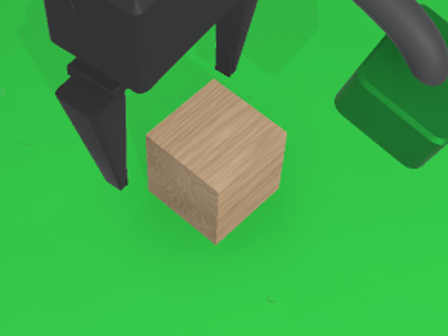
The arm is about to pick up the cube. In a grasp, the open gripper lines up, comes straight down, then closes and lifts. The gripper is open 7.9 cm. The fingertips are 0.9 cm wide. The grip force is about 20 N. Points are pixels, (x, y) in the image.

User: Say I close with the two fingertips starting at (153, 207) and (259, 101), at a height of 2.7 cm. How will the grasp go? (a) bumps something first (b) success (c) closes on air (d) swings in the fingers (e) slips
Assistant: b
